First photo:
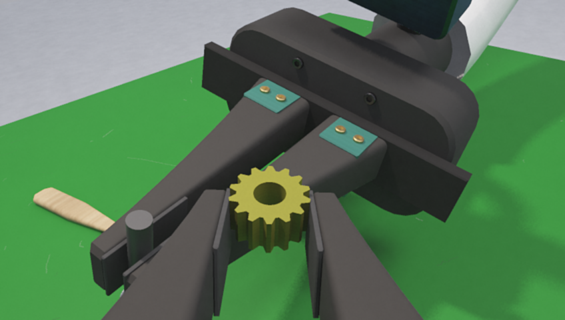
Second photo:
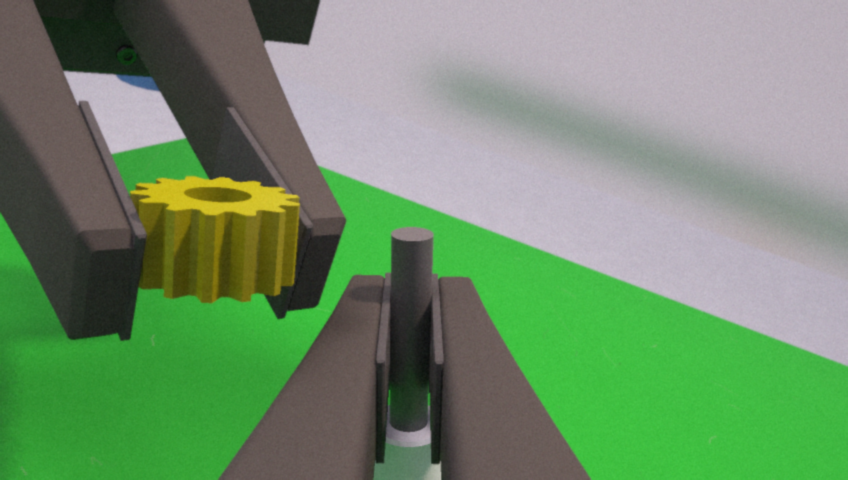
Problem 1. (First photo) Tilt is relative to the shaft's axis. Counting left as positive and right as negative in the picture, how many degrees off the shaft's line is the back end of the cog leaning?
7°

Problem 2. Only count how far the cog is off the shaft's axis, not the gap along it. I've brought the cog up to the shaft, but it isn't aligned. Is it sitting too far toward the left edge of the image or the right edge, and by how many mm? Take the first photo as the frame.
The right edge, 33.8 mm

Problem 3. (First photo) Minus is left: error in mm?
33.8 mm

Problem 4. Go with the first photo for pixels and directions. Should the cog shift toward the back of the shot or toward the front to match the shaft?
Toward the front

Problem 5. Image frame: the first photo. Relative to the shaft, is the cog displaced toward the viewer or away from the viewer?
Away from the viewer

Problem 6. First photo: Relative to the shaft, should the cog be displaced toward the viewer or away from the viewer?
Toward the viewer
